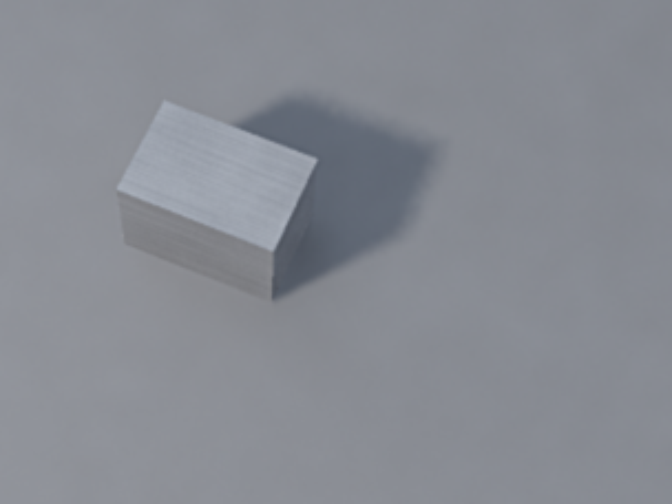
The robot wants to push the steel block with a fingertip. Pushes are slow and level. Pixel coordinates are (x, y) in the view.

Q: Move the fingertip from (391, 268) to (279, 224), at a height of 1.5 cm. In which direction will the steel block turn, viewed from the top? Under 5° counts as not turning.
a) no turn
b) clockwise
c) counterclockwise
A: a

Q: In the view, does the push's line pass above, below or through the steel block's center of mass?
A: Through it
